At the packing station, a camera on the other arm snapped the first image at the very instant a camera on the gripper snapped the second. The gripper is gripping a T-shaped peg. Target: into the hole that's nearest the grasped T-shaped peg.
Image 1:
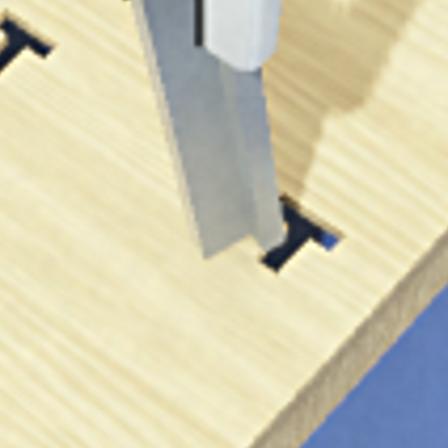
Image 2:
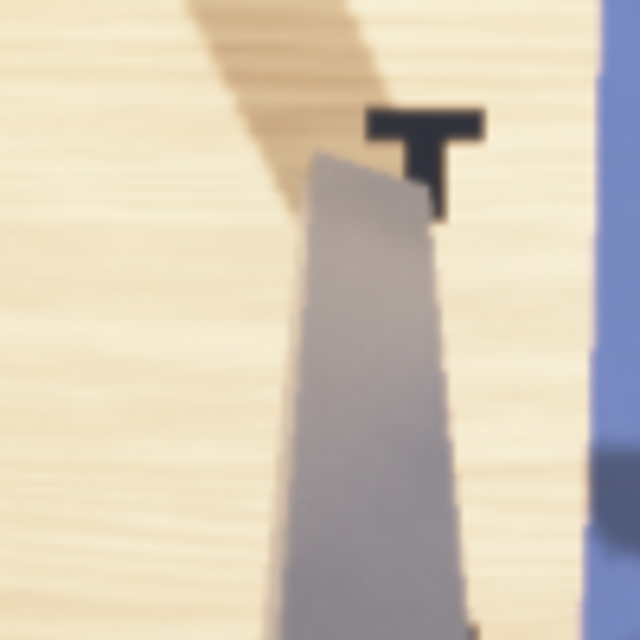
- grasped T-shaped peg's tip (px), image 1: [231, 233]
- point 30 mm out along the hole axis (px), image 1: [301, 112]
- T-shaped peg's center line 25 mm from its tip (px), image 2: [349, 354]
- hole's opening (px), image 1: [290, 240]

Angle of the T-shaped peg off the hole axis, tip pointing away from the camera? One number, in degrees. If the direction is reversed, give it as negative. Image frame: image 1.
+7

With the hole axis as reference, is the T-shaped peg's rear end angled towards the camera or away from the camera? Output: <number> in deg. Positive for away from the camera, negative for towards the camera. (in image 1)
-7
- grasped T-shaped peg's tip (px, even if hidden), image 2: [351, 217]

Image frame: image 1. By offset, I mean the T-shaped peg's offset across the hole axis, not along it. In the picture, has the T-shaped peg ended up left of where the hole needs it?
Yes

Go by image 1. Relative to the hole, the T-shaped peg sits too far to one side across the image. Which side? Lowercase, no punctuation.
left
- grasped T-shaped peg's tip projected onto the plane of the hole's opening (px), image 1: [231, 236]
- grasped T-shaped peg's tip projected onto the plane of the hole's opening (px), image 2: [351, 214]
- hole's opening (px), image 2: [425, 165]

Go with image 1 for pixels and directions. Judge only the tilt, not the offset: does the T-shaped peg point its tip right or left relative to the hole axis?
right
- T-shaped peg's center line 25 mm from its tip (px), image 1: [214, 149]

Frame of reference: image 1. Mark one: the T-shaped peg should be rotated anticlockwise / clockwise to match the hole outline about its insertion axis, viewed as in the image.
anticlockwise

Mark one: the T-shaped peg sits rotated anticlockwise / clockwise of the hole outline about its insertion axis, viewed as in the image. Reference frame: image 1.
clockwise
